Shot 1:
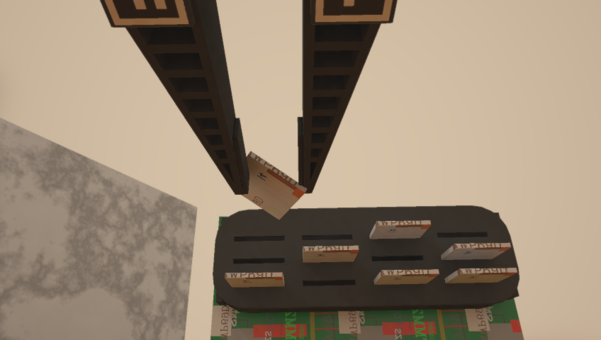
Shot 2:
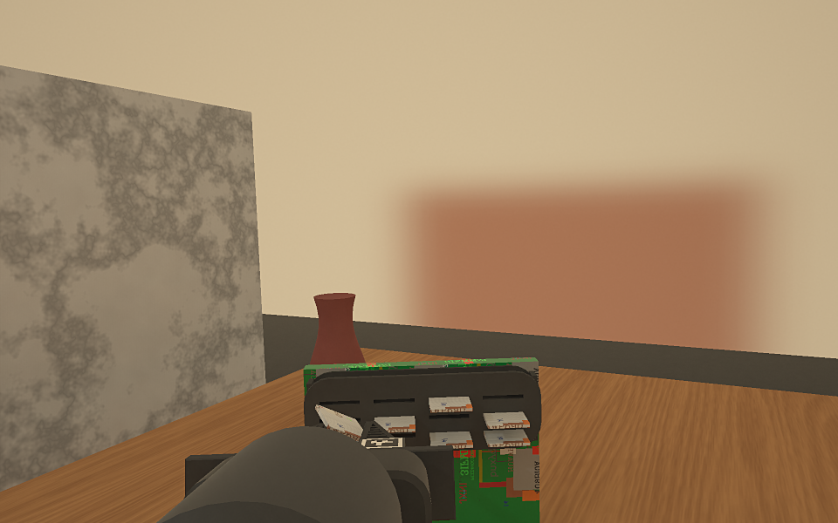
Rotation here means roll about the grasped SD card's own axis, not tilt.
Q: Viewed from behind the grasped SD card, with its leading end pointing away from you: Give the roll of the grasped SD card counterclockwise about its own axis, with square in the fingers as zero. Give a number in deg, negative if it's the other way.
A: -30
